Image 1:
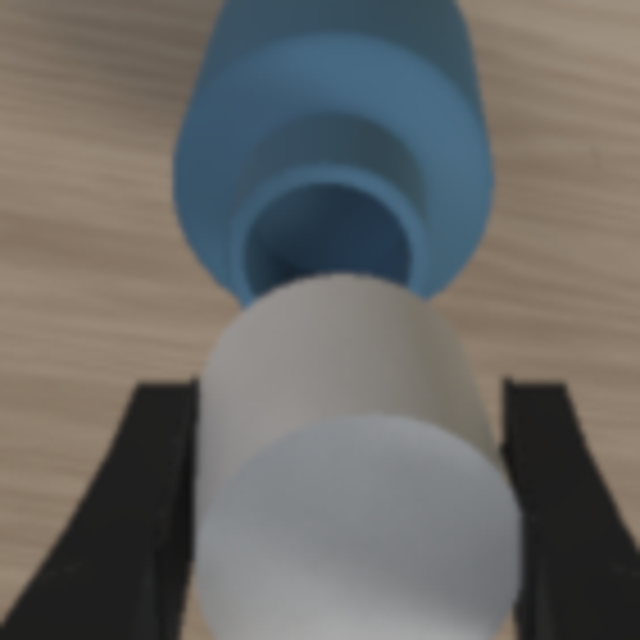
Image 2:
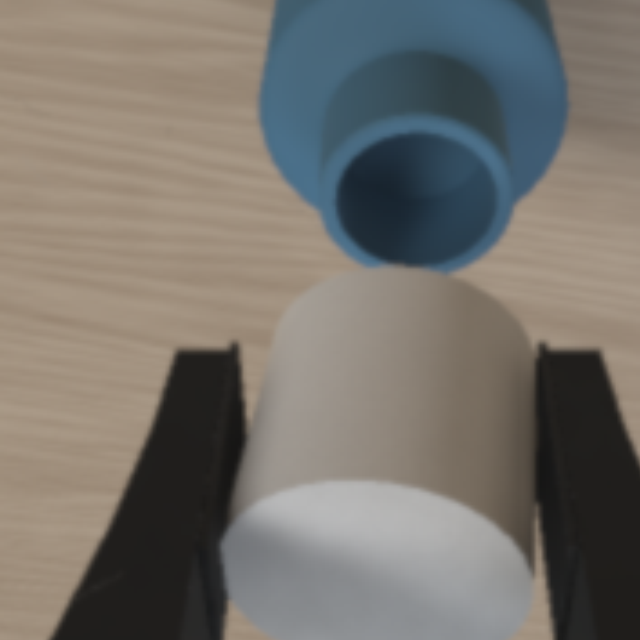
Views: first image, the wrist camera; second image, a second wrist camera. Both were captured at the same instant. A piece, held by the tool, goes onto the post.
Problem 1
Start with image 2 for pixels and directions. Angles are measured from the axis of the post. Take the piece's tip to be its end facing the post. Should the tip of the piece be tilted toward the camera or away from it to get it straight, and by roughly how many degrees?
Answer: Away from the camera, 3°

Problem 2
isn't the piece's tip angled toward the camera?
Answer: yes

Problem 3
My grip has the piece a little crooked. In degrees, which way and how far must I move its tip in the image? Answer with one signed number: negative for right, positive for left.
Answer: 6°

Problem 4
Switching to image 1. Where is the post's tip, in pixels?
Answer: (327, 260)

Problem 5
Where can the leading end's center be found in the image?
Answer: (336, 401)

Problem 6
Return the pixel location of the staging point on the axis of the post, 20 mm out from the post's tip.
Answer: (322, 337)

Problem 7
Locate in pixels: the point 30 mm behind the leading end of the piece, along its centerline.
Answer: (361, 563)

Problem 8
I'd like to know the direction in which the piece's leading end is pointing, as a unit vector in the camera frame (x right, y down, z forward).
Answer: [-0.10, -0.28, 0.95]

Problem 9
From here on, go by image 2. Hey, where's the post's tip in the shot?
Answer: (416, 202)

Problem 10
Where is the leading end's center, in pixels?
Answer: (403, 366)

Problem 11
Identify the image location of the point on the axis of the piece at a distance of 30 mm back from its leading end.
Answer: (374, 583)

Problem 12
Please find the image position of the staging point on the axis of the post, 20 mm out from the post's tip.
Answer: (419, 292)

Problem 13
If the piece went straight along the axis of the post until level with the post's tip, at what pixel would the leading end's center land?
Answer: (401, 201)

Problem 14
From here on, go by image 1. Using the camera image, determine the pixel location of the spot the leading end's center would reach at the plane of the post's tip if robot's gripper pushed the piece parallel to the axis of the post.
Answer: (343, 261)
